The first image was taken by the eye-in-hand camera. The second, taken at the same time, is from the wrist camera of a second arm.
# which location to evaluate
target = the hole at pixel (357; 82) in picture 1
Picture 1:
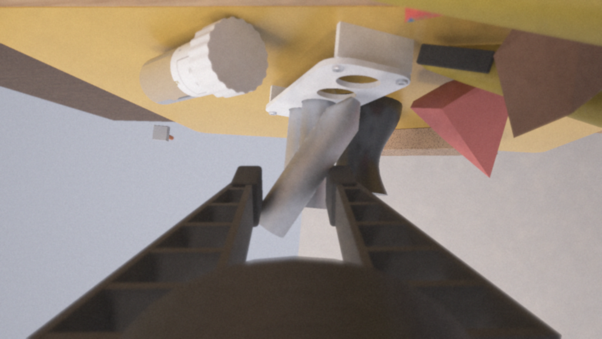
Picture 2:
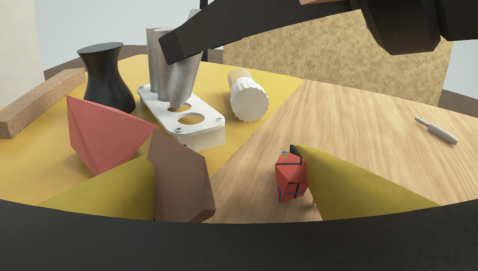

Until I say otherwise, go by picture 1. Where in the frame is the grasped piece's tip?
[355, 100]
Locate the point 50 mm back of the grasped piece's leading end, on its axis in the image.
[292, 191]
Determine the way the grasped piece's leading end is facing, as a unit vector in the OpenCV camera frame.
[0.57, -0.82, -0.04]
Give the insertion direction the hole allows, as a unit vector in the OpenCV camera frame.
[0.09, -0.99, 0.08]
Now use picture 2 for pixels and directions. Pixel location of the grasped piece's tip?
[174, 108]
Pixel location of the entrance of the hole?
[190, 118]
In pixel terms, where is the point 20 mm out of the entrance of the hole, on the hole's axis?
[189, 89]
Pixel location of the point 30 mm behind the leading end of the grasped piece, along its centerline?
[186, 65]
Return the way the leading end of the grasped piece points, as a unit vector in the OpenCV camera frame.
[-0.25, 0.97, 0.03]
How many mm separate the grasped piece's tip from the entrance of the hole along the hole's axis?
3.6 mm
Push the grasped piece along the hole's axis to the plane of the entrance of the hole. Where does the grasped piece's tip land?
[175, 112]
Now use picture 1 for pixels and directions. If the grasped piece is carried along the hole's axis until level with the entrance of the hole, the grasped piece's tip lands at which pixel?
[356, 92]
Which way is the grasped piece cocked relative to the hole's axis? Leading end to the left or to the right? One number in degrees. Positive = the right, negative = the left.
30
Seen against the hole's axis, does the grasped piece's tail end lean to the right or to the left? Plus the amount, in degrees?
Left, 30 degrees
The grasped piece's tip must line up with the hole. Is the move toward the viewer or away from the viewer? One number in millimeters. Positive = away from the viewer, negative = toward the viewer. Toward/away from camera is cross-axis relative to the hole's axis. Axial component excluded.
-14.6
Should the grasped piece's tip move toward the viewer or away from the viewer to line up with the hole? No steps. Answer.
Toward
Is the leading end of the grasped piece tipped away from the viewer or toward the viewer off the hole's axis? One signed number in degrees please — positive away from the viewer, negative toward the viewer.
-3
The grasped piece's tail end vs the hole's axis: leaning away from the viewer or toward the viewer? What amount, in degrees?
Away, 3 degrees
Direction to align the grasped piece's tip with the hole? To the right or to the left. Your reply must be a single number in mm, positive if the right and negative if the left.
0.3
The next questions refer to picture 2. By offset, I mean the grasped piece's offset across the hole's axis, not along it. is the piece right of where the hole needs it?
no
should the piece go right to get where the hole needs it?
yes
